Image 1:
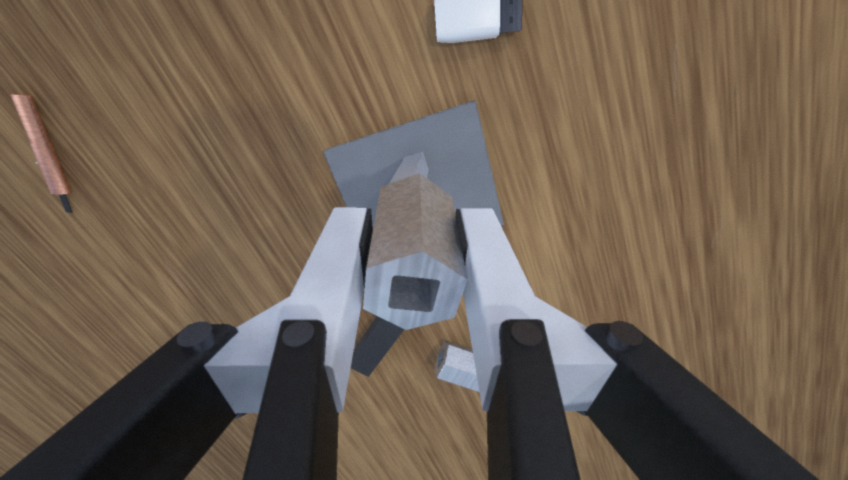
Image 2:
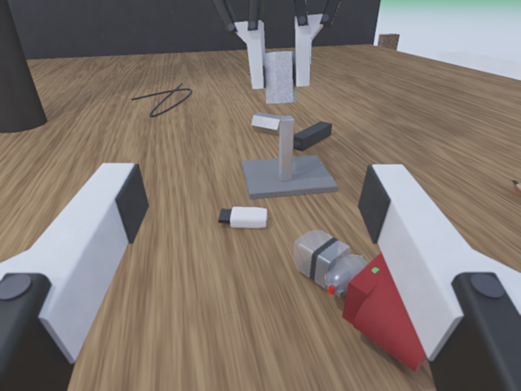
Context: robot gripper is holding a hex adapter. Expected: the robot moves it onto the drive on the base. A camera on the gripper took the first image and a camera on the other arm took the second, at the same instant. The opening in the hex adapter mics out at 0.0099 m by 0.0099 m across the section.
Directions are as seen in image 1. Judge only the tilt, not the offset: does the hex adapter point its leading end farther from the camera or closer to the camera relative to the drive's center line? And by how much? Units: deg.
Closer, 10 degrees

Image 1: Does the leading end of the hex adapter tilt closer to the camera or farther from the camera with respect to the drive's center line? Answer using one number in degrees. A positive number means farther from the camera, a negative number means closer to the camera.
-10

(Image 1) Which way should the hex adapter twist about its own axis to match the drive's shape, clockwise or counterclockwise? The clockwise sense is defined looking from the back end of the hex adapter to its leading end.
Counterclockwise

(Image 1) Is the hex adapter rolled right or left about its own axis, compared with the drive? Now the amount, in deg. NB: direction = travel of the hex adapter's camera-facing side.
Right, 27 degrees

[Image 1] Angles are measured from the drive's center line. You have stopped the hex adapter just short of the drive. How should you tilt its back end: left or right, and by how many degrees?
Left, 8°

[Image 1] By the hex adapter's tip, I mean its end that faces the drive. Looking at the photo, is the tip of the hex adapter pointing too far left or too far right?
It's pointing too far left.

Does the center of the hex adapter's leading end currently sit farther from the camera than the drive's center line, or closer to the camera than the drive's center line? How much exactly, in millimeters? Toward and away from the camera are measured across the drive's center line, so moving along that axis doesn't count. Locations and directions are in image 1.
Closer, 2.0 mm
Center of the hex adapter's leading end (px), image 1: (413, 208)
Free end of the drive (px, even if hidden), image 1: (403, 198)
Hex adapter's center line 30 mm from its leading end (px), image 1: (413, 279)
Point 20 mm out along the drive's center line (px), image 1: (394, 221)
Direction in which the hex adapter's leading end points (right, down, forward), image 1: [-0.01, -0.60, 0.80]
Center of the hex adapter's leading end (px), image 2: (281, 102)
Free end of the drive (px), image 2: (287, 117)
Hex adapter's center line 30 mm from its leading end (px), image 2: (280, 59)
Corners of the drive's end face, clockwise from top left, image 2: (280, 116), (290, 115), (293, 119), (282, 119)
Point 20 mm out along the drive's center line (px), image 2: (288, 91)
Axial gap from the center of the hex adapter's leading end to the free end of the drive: 11.6 mm
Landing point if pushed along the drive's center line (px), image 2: (281, 117)
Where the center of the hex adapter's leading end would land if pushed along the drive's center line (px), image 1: (416, 197)

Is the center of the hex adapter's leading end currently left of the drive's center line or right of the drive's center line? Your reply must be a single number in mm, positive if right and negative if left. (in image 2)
-4.5

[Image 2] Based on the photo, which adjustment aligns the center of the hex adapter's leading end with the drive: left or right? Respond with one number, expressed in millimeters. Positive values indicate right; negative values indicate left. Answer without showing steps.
4.5
